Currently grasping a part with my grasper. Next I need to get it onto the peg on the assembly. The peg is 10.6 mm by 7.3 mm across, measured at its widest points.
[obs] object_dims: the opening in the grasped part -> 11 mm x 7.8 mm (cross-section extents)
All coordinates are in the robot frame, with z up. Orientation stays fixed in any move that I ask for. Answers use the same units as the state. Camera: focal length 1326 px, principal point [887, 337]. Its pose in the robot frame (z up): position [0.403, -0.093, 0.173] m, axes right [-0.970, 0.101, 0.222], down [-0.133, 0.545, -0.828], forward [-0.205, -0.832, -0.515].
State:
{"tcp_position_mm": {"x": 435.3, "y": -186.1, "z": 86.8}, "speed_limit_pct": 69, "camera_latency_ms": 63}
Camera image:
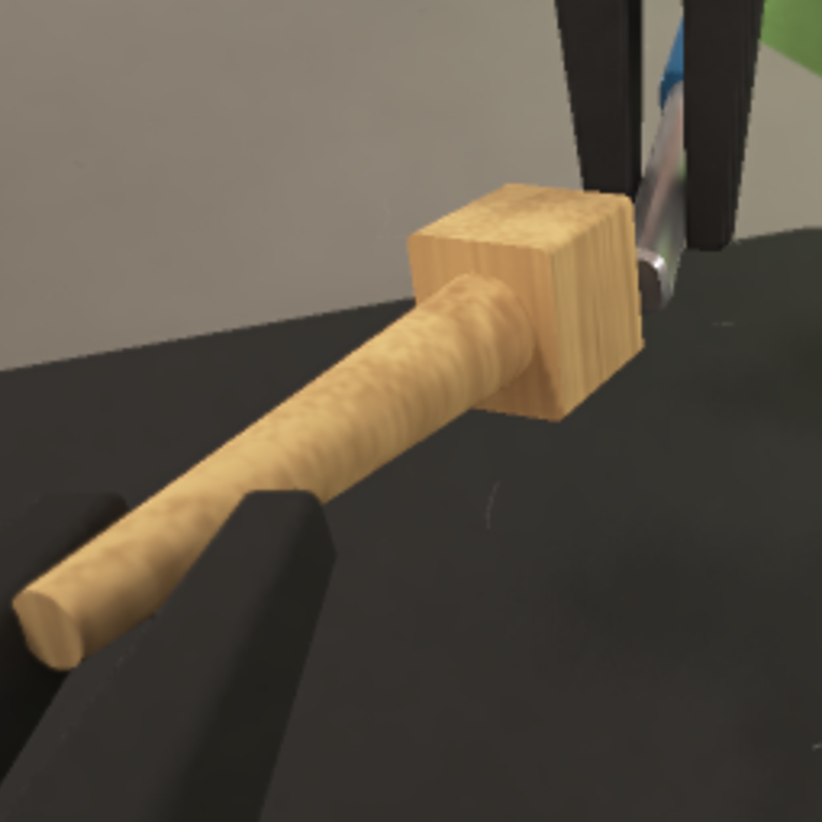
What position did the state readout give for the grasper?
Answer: {"x": 435.3, "y": -186.1, "z": 86.8}
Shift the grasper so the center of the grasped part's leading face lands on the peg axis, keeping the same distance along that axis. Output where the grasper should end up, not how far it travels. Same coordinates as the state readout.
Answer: {"x": 427.1, "y": -185.6, "z": 81.1}
